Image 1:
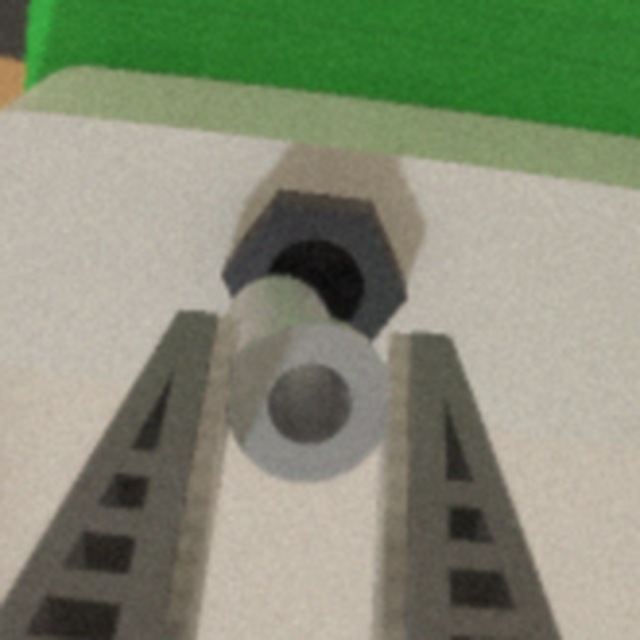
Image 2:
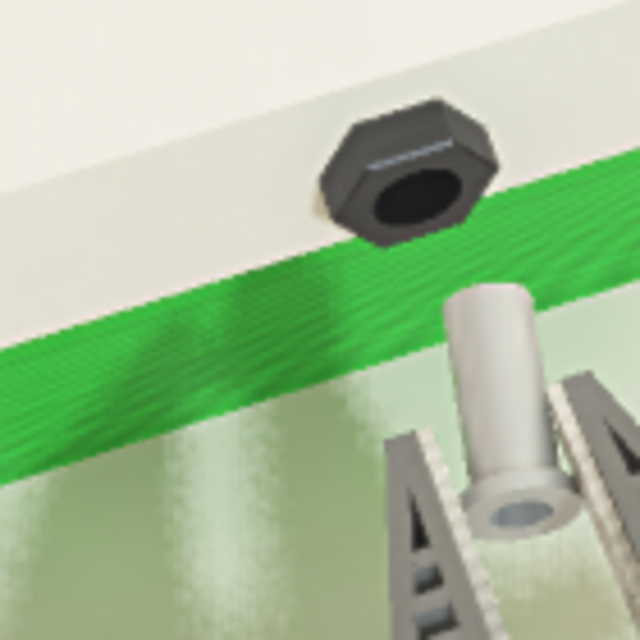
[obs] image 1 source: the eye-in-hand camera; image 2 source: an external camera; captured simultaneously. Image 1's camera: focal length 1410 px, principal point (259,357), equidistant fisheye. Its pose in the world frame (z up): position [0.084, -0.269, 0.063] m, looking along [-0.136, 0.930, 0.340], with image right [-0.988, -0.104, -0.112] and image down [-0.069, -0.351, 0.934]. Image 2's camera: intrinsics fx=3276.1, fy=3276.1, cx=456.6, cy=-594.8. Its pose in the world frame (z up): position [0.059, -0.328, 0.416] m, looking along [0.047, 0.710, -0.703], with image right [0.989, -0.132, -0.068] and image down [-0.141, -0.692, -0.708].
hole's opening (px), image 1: (314,287)
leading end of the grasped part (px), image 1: (275,327)
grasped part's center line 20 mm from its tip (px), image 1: (304,392)
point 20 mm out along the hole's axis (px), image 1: (306,352)
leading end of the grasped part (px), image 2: (486,304)
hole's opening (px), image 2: (417,197)
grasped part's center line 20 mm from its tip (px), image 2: (516,484)
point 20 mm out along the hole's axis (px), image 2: (473,355)
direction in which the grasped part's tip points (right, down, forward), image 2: [-0.15, -0.74, 0.65]
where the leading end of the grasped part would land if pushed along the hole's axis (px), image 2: (445,190)
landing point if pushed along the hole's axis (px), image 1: (284,282)
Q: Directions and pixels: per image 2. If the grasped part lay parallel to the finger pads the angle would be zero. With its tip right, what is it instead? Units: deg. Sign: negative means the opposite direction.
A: 9
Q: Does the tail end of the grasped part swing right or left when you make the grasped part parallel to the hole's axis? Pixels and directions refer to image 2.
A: right
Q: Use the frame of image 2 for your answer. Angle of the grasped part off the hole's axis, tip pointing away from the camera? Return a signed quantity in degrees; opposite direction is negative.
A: -3
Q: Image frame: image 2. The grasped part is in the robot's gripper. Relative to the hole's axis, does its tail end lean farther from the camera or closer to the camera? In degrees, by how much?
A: farther, 3°
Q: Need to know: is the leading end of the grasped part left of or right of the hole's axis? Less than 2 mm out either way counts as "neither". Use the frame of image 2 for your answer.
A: right
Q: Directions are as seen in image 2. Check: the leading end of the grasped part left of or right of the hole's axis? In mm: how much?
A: right, 3.1 mm
